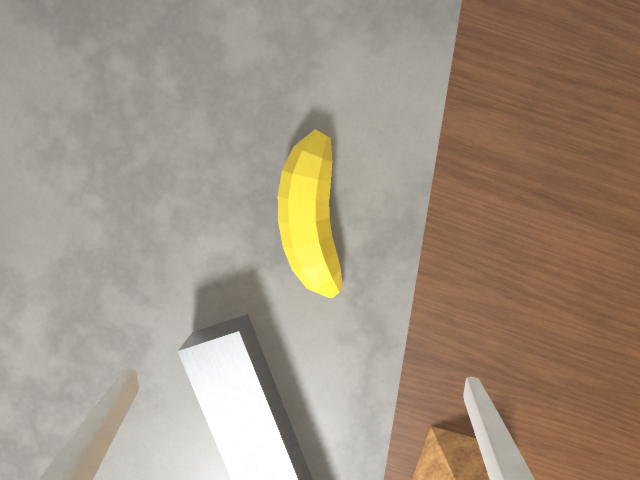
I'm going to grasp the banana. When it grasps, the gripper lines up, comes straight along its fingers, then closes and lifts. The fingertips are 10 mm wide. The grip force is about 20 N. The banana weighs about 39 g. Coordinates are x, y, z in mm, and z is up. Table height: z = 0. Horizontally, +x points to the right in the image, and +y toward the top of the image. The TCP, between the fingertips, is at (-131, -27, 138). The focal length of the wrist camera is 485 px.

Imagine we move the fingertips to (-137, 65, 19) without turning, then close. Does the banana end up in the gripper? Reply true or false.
false

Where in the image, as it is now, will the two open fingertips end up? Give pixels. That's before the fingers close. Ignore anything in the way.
(202, 117) and (404, 119)

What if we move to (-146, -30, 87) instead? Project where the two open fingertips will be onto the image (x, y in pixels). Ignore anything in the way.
(151, 330) and (399, 336)

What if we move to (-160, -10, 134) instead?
(53, 323) and (375, 329)

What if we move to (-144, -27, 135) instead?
(102, 374) and (422, 382)

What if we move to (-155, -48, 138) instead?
(70, 434) and (388, 442)

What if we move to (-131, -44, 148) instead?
(129, 441) and (469, 450)

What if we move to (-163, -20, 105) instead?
(89, 322) and (360, 328)
